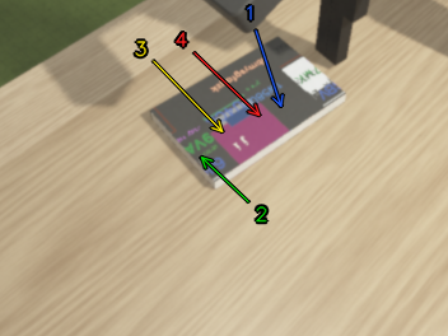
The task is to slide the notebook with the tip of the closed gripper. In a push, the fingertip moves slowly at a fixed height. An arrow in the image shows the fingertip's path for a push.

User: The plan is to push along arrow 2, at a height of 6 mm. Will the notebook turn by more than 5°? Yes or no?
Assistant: Yes
